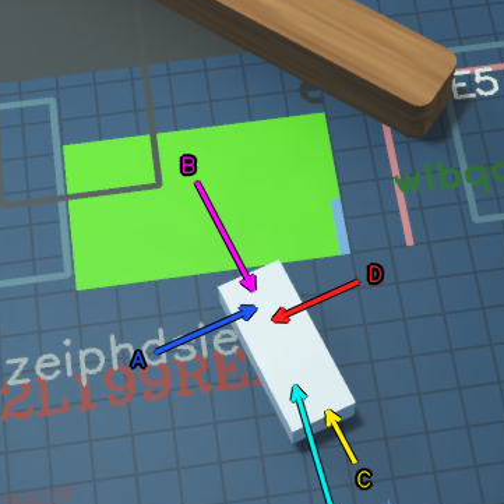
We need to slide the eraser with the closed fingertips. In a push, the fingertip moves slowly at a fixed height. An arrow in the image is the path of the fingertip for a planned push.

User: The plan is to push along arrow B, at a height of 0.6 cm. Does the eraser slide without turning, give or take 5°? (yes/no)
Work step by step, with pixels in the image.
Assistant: The push goes from [197, 183] to [252, 289].
In the image, it goes mostly down.
The center of mass is at [285, 350].
The push's line passes through the center of mass.
Pushing down, through the center of mass, slides it with almost no turn.
Answer: yes
